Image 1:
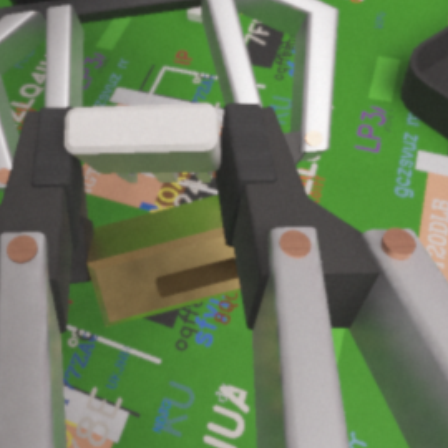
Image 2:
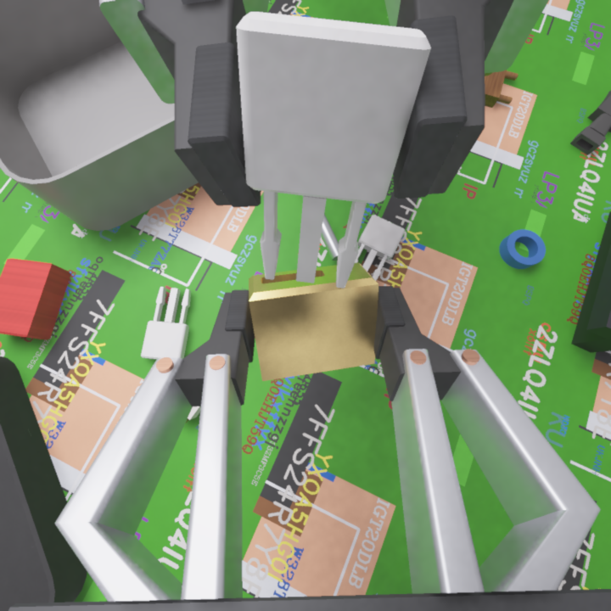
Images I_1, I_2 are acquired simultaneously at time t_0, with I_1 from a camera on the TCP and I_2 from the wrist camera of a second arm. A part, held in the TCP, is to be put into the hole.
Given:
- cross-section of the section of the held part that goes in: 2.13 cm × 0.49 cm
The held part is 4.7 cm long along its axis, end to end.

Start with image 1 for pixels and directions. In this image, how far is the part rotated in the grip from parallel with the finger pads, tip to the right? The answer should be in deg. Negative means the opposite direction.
10
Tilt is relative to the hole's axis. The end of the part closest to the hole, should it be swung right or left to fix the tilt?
It should be swung left.
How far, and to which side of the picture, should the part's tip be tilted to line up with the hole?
3° to the left
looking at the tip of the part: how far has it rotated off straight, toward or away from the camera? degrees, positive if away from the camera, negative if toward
+22°
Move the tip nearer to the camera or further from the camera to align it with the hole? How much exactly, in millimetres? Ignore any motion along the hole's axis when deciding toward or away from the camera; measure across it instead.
Further, 31.8 mm
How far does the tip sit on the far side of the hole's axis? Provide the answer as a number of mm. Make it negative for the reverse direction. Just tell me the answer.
-31.8
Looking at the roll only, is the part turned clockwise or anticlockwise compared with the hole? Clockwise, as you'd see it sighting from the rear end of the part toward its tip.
Clockwise
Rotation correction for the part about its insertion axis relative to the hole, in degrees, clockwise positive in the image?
-14
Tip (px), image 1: (169, 172)
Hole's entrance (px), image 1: (197, 277)
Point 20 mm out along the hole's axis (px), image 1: (207, 308)
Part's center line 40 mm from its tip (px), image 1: (144, 136)
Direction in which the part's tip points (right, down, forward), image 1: [0.18, 0.24, 0.95]
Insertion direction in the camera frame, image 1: [0.00, -0.11, 0.99]
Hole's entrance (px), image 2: (292, 276)
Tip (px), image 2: (305, 276)
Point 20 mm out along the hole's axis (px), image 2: (287, 219)
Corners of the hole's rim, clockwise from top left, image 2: (260, 277), (321, 269), (325, 276), (261, 284)
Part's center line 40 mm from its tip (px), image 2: (328, 83)
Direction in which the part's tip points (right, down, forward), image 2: [-0.07, 0.65, 0.75]
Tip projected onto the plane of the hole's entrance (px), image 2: (309, 323)
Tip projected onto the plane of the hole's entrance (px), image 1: (165, 162)
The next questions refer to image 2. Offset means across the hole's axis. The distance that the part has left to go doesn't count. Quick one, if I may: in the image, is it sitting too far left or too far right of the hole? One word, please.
right
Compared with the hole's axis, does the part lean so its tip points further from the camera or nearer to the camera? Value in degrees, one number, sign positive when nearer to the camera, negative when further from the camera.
-21
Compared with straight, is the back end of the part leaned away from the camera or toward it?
Toward the camera
